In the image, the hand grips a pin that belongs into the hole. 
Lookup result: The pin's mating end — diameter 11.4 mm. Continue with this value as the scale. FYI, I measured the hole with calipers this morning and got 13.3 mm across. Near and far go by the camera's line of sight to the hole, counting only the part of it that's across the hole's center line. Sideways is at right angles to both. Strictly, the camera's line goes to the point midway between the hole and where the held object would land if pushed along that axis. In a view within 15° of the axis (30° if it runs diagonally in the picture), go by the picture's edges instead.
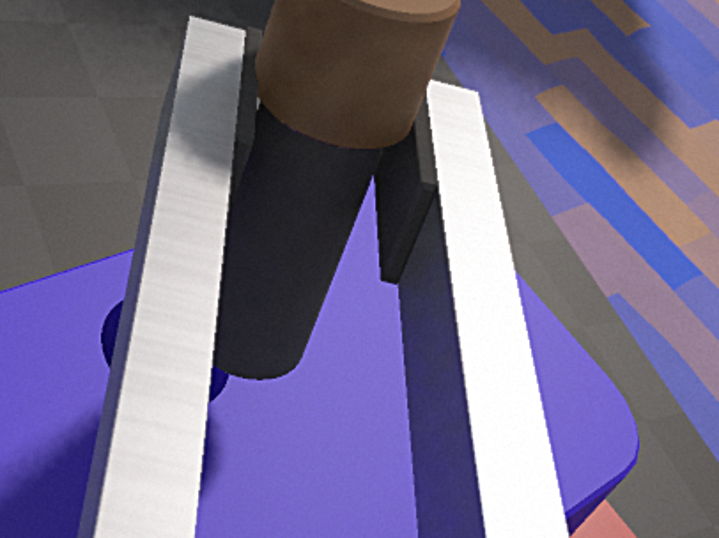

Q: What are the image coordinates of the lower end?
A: [243, 338]

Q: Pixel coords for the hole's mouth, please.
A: [166, 349]

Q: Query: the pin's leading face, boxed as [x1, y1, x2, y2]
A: [191, 300, 294, 379]

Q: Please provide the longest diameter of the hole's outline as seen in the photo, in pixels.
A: 137

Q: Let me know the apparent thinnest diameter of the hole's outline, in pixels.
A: 106

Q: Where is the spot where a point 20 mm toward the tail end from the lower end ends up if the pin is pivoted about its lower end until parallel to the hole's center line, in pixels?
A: [334, 194]

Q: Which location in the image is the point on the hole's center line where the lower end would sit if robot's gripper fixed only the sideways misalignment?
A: [193, 303]

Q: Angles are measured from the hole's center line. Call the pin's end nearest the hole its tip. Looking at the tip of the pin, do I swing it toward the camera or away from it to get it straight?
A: Away

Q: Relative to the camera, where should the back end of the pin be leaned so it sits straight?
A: Toward the camera

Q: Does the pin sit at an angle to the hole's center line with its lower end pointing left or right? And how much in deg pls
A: 9.3° right

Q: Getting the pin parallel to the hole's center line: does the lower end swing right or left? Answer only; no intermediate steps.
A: left
